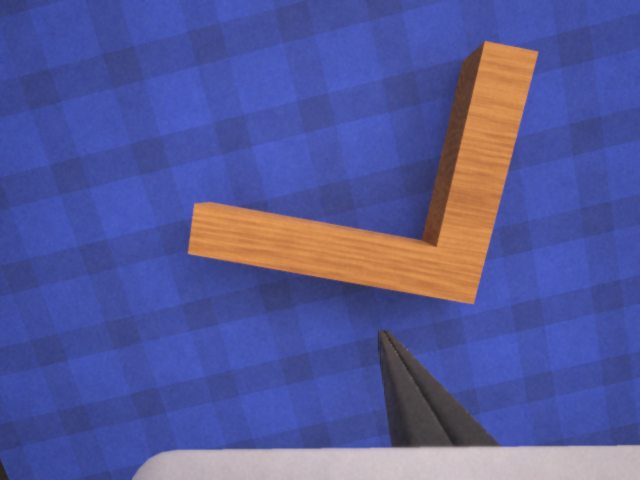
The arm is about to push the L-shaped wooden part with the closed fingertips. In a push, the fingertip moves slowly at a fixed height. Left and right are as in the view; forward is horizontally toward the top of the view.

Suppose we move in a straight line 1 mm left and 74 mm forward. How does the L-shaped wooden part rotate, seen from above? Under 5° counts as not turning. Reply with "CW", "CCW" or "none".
none

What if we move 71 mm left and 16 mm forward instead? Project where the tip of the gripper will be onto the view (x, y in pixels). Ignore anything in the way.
(240, 308)

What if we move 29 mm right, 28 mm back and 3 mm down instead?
(435, 385)

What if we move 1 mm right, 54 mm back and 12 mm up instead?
(386, 453)
